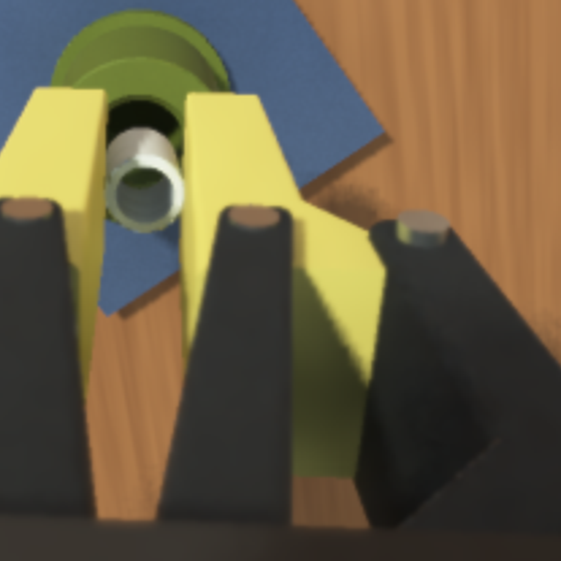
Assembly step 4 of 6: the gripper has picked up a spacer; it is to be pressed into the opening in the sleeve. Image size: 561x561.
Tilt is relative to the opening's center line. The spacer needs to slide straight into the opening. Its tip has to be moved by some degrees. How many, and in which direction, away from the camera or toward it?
6.2 degrees, toward the camera.
